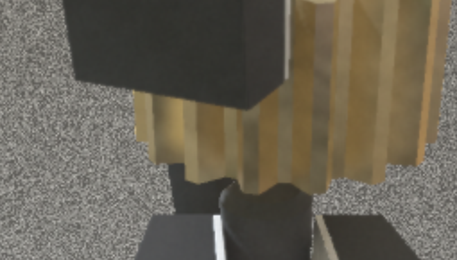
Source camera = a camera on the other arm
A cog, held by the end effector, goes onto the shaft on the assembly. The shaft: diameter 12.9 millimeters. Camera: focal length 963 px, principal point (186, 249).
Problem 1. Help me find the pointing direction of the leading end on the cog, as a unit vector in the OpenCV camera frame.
[0.03, 0.86, 0.51]
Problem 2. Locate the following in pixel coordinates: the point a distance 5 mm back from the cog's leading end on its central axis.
(285, 92)
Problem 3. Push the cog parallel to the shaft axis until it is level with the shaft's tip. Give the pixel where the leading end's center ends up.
(283, 181)
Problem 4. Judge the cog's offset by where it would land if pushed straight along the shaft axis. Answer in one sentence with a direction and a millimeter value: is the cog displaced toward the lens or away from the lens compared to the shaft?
It is displaced 2 mm away from the lens.
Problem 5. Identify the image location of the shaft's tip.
(266, 187)
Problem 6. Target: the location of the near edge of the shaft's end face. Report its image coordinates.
(265, 203)
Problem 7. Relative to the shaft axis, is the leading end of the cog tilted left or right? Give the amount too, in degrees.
0°
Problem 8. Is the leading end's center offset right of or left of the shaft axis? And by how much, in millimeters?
2 mm right
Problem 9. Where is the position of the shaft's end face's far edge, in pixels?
(266, 172)
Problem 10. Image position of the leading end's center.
(284, 127)
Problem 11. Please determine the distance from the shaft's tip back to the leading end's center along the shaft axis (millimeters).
8
